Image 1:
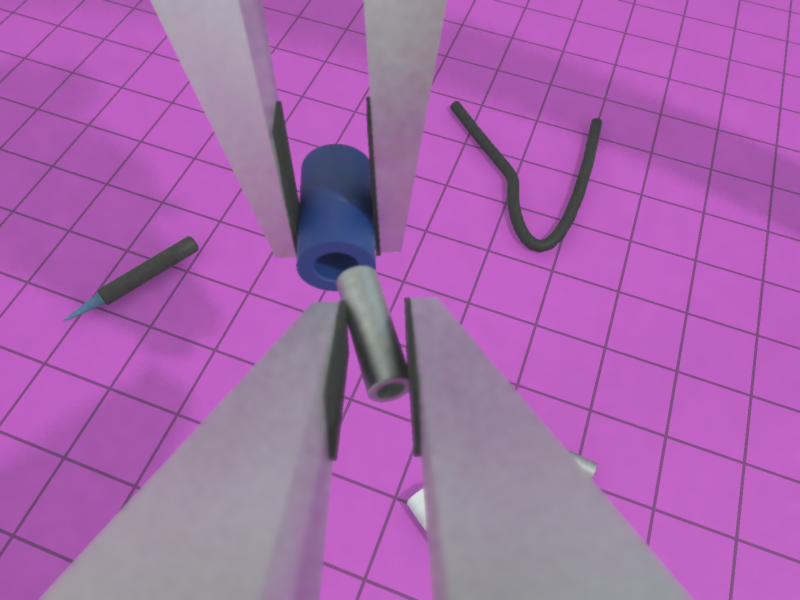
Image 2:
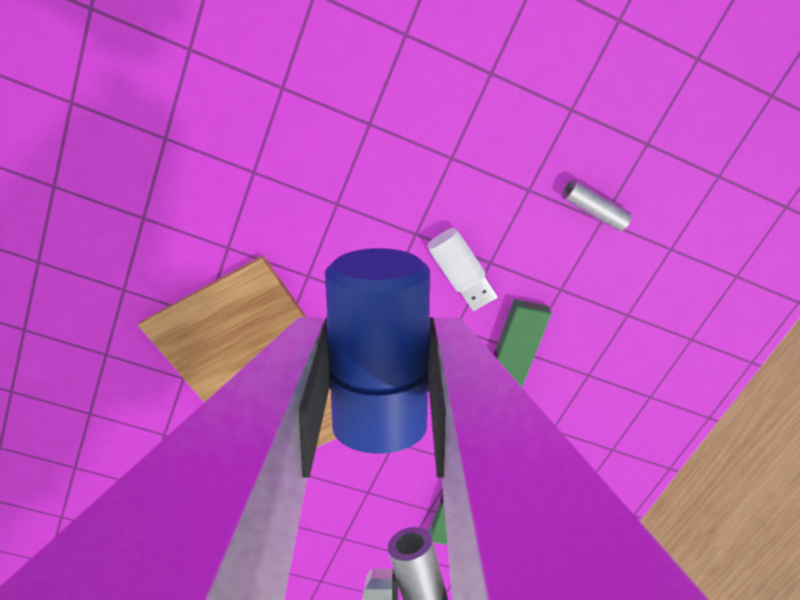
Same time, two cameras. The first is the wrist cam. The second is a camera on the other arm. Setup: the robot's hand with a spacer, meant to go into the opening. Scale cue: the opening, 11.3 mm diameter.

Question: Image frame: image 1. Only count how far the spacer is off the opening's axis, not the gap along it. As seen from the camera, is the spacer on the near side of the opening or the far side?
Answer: near

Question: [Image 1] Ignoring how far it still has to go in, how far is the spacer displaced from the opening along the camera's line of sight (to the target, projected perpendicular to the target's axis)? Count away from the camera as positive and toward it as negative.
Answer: -17.0 mm

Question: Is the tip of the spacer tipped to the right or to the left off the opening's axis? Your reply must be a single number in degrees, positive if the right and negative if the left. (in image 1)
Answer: -12.6

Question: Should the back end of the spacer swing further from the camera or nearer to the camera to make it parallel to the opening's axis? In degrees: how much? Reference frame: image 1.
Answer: Further, 1.7 degrees

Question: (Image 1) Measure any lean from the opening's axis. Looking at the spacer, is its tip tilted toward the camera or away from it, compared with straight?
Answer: away
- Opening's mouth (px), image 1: (336, 267)
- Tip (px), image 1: (357, 279)
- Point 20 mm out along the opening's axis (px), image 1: (335, 334)
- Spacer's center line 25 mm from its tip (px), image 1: (386, 375)
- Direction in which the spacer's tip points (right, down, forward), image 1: [-0.27, -0.77, 0.57]
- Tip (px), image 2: (409, 543)
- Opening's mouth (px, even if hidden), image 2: (379, 424)
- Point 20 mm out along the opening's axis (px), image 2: (380, 499)
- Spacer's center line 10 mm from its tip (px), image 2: (420, 580)
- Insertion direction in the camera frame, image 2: [0.00, -0.91, -0.41]
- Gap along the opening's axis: 16.9 mm
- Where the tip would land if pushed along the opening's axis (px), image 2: (410, 475)
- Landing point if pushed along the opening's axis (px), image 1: (356, 222)

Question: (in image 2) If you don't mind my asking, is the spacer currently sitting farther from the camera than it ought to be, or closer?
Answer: closer

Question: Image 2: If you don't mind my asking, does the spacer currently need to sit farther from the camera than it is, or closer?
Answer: farther
